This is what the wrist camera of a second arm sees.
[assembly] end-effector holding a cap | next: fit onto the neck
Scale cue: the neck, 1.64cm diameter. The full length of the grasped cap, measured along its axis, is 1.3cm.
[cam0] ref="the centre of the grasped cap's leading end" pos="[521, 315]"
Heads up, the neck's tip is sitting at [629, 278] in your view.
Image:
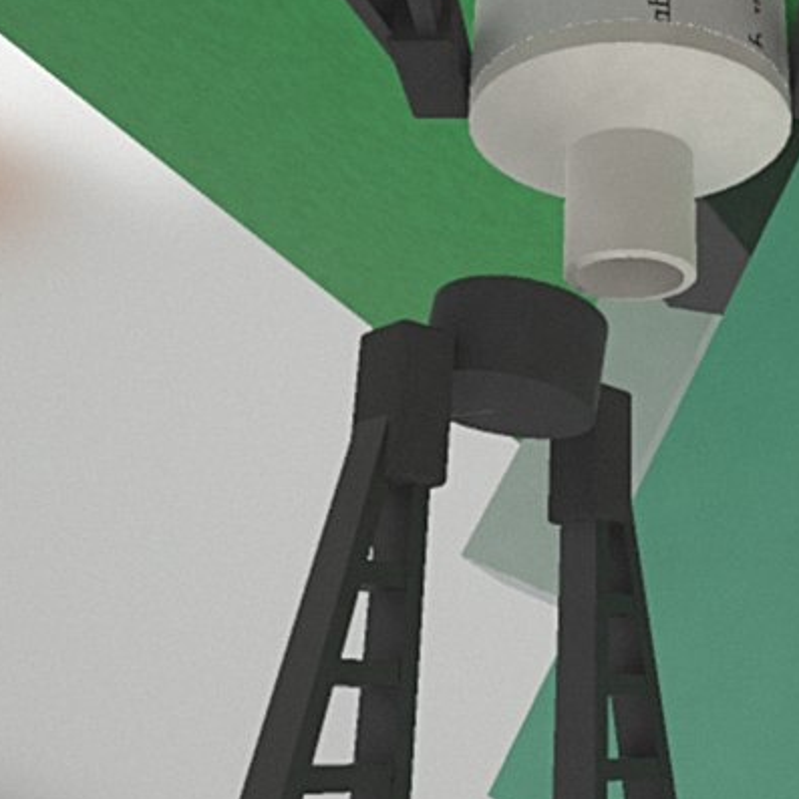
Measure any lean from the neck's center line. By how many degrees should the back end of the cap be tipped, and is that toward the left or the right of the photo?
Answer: 8°, toward the right.
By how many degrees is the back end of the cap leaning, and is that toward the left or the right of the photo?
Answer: 8°, toward the left.
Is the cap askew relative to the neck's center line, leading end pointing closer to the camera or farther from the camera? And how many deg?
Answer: farther, 5°
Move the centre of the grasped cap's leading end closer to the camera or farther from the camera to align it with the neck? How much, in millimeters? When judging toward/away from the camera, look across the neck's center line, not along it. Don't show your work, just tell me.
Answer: closer, 8.6 mm
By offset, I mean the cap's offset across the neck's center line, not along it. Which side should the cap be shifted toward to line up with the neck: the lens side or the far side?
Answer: the lens side
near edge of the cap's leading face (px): [519, 275]
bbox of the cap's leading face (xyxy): [433, 273, 608, 351]
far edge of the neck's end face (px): [626, 302]
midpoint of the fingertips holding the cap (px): [507, 365]
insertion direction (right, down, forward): [0.00, -0.92, 0.38]
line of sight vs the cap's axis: 66°
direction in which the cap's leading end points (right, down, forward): [0.13, -0.88, 0.46]
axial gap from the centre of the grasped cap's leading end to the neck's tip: 1.9 mm
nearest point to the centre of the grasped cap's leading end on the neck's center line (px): [629, 292]
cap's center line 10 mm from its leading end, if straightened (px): [518, 390]
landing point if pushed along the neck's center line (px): [522, 301]
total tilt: 9°
